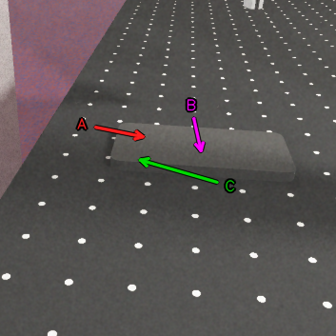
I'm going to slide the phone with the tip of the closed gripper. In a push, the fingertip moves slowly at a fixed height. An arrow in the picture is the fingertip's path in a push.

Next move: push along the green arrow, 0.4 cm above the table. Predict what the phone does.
It slides, and turns clockwise by about 10° (seen from above).
